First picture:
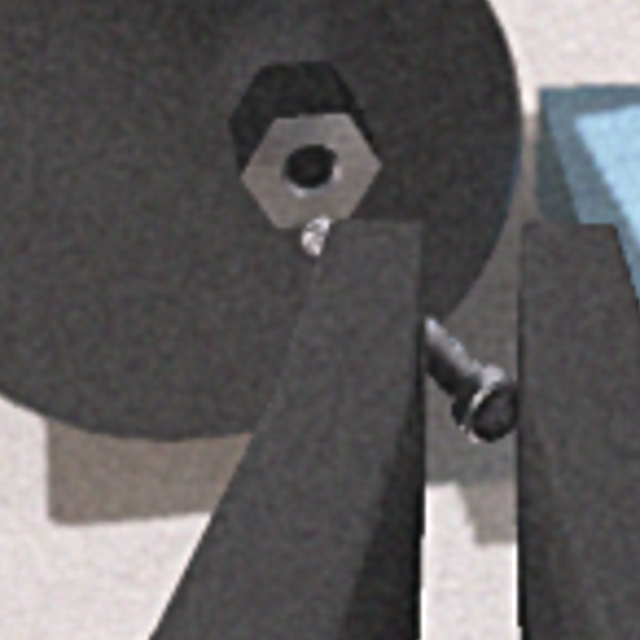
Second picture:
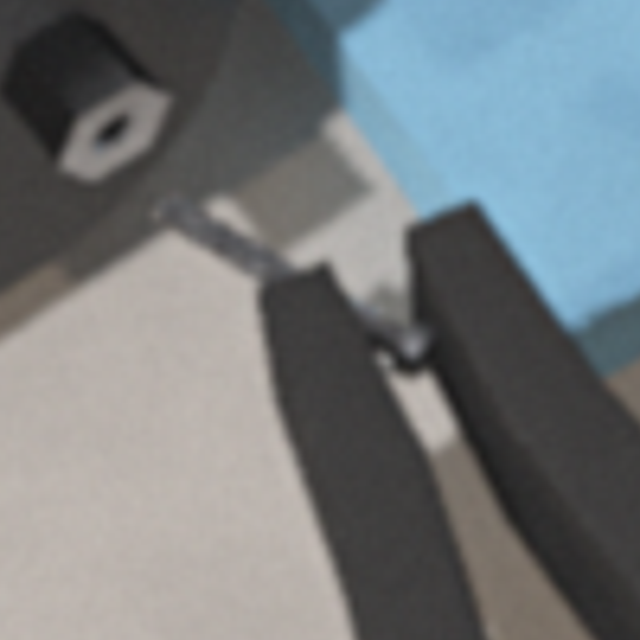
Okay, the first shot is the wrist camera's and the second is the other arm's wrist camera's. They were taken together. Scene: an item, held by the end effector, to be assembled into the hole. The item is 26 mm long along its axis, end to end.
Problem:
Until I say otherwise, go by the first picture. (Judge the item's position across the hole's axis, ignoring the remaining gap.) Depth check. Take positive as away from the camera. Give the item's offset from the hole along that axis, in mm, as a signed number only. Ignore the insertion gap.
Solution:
+1
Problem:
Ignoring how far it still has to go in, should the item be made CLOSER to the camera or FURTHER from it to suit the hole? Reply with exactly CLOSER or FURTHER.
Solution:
CLOSER
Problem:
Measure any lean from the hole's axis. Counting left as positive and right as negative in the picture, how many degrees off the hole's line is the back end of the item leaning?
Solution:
-18°
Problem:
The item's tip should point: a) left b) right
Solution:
b
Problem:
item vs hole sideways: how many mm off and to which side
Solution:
1 mm, left
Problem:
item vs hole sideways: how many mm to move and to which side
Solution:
1 mm, right
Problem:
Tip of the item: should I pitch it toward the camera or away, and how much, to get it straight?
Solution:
Away, 4°
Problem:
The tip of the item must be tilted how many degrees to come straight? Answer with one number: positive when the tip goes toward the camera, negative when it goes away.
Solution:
-4°
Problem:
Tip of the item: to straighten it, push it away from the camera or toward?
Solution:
Away
